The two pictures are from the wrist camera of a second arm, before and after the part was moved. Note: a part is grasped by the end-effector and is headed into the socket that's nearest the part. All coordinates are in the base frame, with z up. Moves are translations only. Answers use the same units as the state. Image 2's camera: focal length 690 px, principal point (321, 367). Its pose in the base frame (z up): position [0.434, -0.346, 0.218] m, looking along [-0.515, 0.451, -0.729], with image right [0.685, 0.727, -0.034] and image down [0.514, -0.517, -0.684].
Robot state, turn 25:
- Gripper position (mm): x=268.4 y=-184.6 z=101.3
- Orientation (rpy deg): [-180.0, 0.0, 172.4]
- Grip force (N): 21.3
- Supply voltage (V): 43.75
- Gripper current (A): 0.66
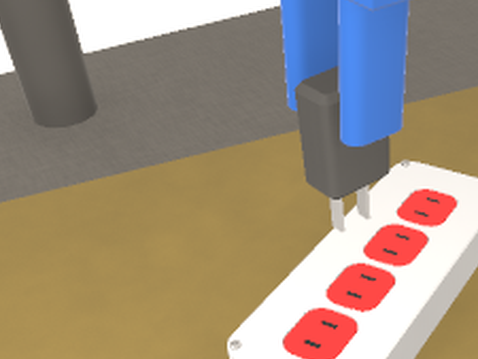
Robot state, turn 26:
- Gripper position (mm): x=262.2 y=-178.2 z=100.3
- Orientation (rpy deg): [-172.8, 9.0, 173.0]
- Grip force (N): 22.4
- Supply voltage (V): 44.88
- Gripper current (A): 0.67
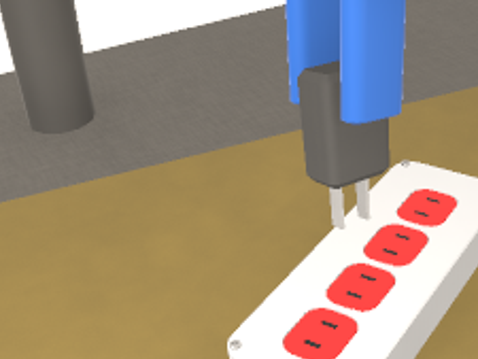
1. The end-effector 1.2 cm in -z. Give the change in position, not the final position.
x=0.0 y=0.0 z=-12.0
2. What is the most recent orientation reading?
[-172.8, 9.0, 173.0]
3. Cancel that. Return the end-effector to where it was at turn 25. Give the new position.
x=268.4 y=-184.6 z=101.3
